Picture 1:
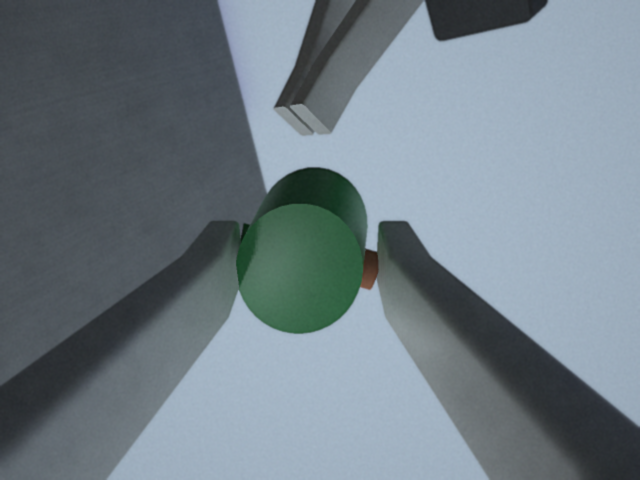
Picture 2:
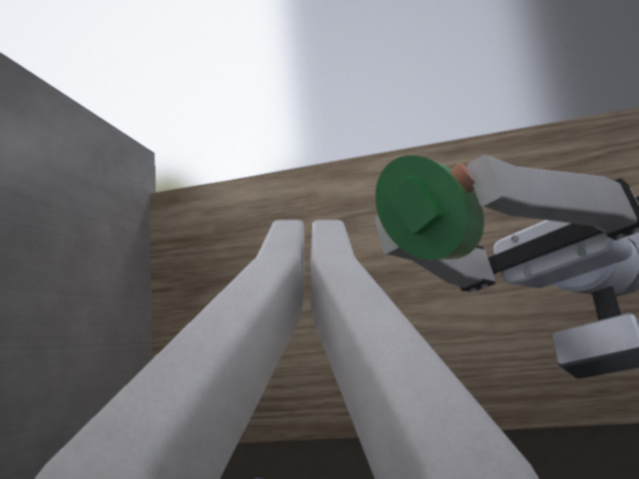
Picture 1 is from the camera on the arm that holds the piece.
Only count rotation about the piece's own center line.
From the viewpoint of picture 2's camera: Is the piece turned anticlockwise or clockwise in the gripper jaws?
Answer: Anticlockwise

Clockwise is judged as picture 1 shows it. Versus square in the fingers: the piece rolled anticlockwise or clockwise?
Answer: Clockwise

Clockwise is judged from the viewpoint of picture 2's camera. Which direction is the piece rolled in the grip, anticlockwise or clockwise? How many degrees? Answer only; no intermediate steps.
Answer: 14° anticlockwise
